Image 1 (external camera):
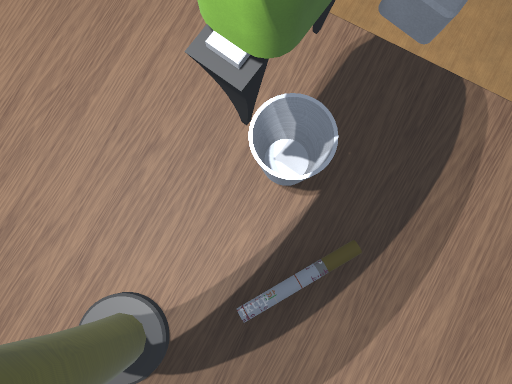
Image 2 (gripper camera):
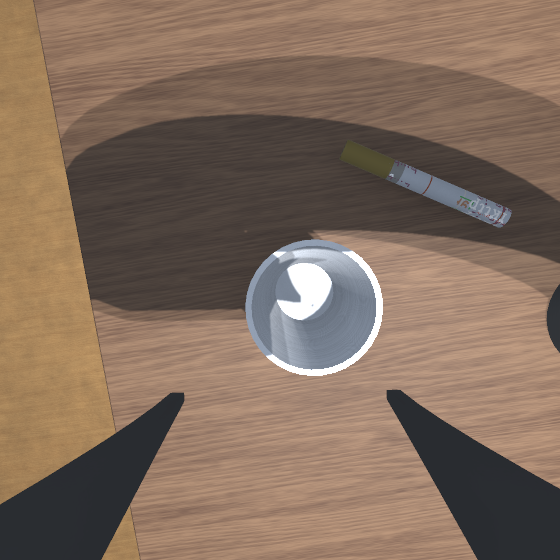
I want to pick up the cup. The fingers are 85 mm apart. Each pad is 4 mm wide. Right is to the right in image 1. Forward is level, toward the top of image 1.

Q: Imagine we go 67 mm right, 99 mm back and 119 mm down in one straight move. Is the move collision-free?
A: Yes.
